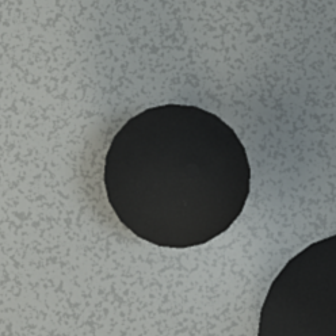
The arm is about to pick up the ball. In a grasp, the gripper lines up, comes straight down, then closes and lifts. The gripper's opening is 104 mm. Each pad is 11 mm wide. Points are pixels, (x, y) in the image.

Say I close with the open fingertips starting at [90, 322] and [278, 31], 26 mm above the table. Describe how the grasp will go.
It's held firmly, and lifts cleanly.
